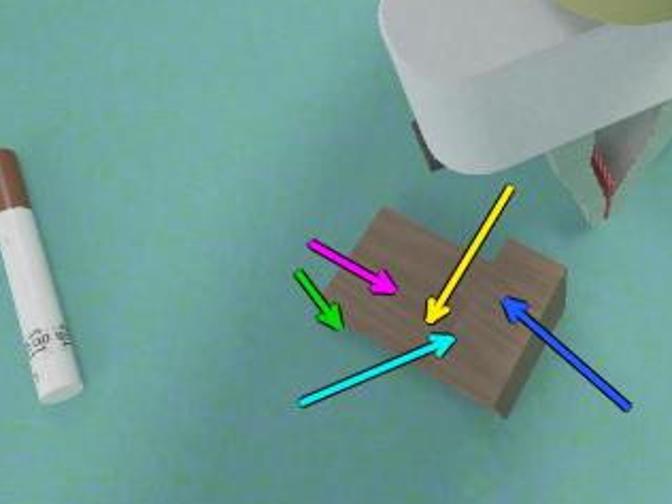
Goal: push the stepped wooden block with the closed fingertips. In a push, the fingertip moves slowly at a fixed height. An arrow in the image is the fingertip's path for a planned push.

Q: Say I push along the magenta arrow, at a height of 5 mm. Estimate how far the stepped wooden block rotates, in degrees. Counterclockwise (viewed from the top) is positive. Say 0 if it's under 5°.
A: 0
